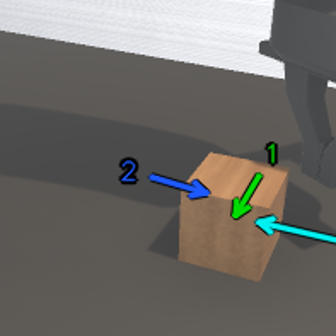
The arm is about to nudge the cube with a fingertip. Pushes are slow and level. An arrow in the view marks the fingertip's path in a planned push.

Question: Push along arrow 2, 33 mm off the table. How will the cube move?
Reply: It slides, and turns counterclockwise by about 30° (seen from above).

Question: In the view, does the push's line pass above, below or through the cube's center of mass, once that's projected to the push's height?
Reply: Below it

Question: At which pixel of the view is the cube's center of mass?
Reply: (233, 214)

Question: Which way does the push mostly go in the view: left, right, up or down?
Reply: right

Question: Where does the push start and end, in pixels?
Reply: From (152, 177) to (206, 192)
